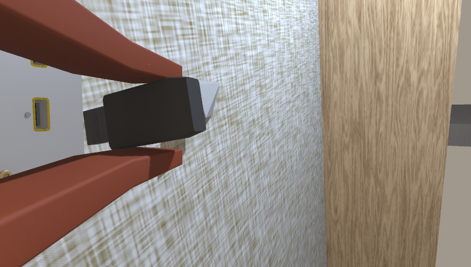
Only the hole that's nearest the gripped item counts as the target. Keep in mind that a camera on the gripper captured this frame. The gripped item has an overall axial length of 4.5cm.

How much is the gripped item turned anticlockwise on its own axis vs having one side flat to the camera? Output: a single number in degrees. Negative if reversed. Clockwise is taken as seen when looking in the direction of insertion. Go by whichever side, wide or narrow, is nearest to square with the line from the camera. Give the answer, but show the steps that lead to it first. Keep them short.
Across its tip, its midline runs from [87, 111] to [92, 144]
Square to the camera, that would run from [85, 111] to [94, 144]
So it's rolled about 9° clockwise
=> -9
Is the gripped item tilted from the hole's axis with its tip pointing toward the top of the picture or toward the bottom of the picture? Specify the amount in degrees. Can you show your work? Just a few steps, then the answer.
Tip at [90, 128]
30 mm back along its center line: [157, 113]
If it were straight, that would be at [153, 131]
The difference has a component of 17.9 px toward the top of the picture
At about 3.23 px/mm, that's 17.9 / 3.23 = 5.5 mm
Its tail end leans asin(5.5 / 30) = 11° that way, so its tip points toward the bottom of the picture
=> down, 11°
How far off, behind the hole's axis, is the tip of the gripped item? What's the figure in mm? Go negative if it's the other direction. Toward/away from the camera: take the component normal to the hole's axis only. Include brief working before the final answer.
Tip at [90, 128], hole at [41, 114]
Gap along the axis ≈ 34.3 mm
Pushed straight in, it lands at [36, 125]
Its miss has a component of 5.2 px toward the viewer
Scale that way ≈ 2.62 px/mm
Offset = 5.2 / 2.62 = 2.0 mm
=> -2.0
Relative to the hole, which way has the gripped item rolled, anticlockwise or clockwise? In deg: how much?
clockwise, 1°
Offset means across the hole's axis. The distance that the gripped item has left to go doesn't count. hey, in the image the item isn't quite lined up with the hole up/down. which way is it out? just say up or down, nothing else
down
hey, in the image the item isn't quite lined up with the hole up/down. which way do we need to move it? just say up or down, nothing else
up
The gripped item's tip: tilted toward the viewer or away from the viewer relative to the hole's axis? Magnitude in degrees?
toward, 4°
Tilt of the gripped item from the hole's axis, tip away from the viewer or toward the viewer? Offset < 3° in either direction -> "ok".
toward
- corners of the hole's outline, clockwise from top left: [34, 99], [46, 99], [48, 128], [36, 129]
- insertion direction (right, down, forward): [-0.89, -0.03, 0.46]
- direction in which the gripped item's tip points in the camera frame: [-0.91, 0.15, 0.40]
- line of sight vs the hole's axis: 28°
